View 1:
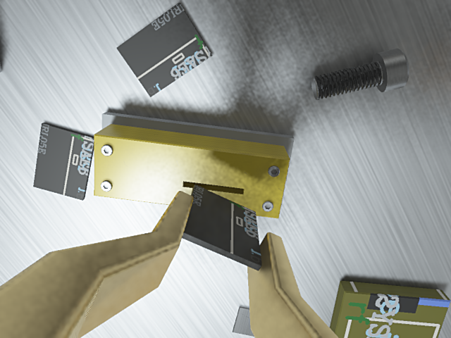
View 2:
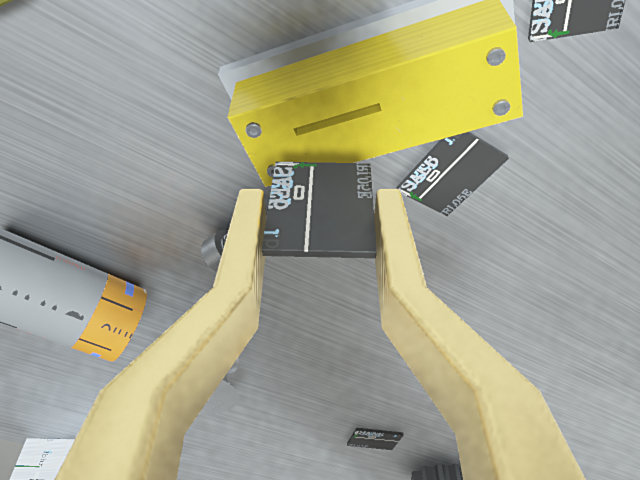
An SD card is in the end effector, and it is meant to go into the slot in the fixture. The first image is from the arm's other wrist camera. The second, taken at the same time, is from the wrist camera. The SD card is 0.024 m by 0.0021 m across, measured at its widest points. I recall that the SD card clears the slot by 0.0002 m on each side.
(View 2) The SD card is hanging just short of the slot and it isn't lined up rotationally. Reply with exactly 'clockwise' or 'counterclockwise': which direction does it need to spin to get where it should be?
counterclockwise

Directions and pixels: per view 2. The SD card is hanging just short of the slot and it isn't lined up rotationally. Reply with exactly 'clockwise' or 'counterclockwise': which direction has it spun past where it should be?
clockwise

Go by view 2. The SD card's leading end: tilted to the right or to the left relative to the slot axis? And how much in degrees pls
1 deg right
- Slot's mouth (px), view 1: (213, 187)
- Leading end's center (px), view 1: (224, 200)
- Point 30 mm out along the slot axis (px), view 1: (207, 222)
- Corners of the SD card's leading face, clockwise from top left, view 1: (194, 184), (255, 211), (253, 216), (192, 188)
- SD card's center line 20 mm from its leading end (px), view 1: (222, 229)
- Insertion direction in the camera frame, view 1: [0.03, -0.32, 0.95]
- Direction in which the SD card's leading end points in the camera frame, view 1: [0.02, -0.36, 0.93]
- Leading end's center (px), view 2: (322, 165)
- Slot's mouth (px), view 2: (336, 119)
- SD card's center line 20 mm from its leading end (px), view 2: (320, 216)
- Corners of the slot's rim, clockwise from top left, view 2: (293, 128), (379, 102), (381, 110), (296, 136)
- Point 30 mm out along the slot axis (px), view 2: (339, 191)
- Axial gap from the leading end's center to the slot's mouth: 15.7 mm
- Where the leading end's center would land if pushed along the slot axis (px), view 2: (323, 130)
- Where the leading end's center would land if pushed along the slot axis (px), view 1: (225, 184)
